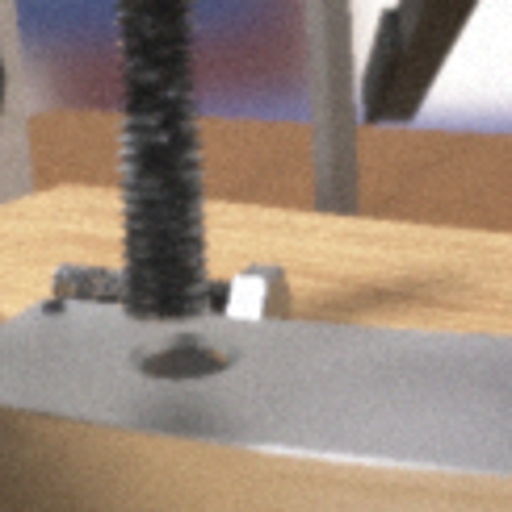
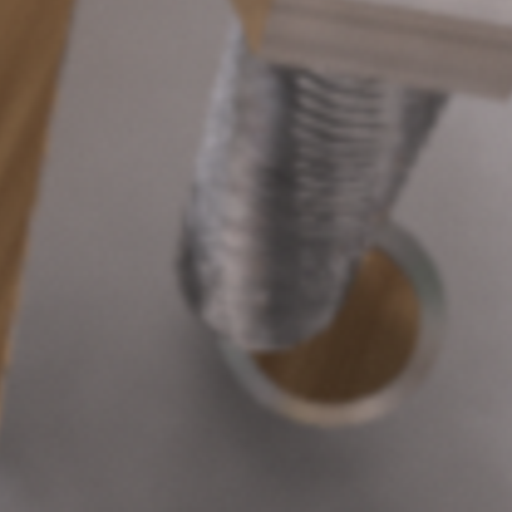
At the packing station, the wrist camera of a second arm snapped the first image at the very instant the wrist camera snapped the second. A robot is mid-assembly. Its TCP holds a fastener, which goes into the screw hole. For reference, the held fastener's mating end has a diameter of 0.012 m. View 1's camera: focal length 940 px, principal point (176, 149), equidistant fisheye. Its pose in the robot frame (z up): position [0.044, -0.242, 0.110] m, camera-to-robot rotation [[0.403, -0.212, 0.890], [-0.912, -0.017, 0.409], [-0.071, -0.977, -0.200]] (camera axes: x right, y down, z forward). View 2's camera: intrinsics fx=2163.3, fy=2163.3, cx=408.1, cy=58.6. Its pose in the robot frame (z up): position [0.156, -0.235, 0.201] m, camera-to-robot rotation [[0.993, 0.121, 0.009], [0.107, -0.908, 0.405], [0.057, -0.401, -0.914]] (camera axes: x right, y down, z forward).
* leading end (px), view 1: (167, 312)
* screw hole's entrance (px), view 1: (184, 355)
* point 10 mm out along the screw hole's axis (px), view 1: (179, 289)
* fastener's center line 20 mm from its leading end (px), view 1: (161, 165)
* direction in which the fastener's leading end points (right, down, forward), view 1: [0.04, 1.00, 0.09]
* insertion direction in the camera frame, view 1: [0.07, 0.98, 0.20]
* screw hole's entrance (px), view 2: (332, 311)
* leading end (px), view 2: (262, 267)
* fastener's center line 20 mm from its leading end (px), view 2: (303, 160)
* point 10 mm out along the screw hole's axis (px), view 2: (336, 266)
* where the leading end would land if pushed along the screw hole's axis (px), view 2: (263, 305)
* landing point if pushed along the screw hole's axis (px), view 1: (171, 369)
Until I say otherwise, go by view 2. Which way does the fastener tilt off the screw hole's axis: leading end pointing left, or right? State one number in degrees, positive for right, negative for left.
-7
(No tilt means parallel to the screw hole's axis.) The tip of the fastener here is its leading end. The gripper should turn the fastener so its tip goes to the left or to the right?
So the tip goes to the right.
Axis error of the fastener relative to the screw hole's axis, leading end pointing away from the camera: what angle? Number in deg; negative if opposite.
0
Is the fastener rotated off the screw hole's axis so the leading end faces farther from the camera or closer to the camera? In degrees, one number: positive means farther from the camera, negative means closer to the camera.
0
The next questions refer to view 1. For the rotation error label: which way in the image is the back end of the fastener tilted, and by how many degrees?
Right, 2°
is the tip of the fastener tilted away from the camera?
no
